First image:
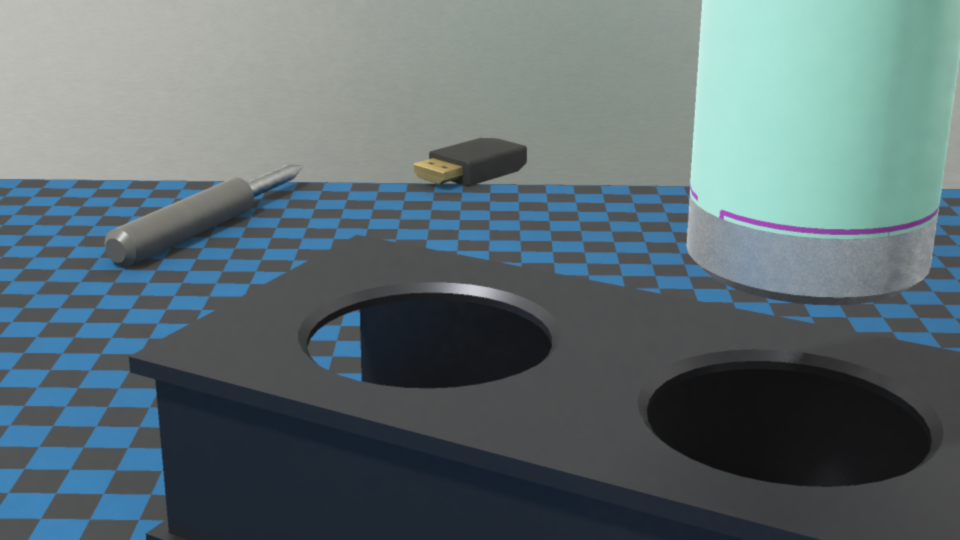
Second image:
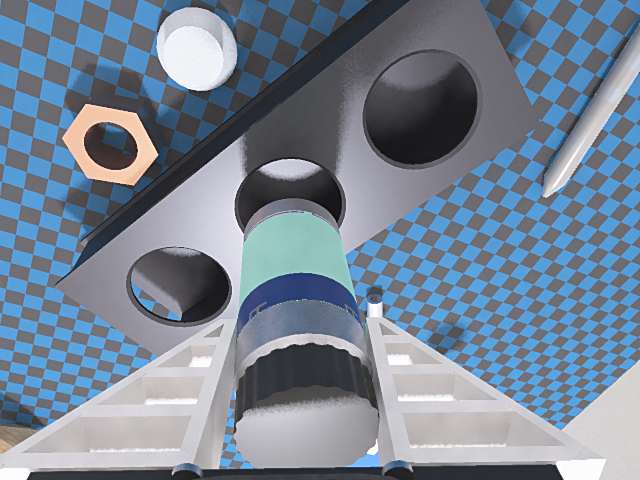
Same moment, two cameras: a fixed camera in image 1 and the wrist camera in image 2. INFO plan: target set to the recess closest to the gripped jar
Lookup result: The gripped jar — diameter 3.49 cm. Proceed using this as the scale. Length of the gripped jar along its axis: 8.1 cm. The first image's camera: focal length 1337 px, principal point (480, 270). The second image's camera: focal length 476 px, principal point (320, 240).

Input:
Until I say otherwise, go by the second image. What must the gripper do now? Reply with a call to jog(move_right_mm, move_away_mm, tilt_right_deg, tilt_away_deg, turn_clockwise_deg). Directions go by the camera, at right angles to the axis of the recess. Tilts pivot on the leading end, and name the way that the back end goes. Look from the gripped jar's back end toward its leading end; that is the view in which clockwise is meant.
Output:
jog(0.6, 1.2, 0, 0, 0)

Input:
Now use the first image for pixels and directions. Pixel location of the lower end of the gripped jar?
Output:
(805, 265)

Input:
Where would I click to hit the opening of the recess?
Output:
(787, 410)

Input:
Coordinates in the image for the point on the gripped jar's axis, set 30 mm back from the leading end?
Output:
(825, 64)

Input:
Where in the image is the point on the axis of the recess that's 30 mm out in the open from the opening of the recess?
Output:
(805, 225)

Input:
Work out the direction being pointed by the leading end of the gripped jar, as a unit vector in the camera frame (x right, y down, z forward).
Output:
[-0.01, 0.93, 0.36]

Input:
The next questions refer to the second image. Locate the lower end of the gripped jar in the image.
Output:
(291, 237)

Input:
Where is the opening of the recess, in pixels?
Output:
(290, 209)

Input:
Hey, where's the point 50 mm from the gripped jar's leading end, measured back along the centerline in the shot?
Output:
(300, 335)

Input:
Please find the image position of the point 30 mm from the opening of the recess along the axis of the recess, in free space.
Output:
(294, 250)

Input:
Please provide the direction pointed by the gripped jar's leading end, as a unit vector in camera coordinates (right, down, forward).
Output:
[-0.10, -0.55, 0.83]

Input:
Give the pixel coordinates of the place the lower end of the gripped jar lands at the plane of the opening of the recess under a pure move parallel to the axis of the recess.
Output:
(289, 206)

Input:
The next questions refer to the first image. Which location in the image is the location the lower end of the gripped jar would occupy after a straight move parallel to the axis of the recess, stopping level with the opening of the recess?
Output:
(790, 407)
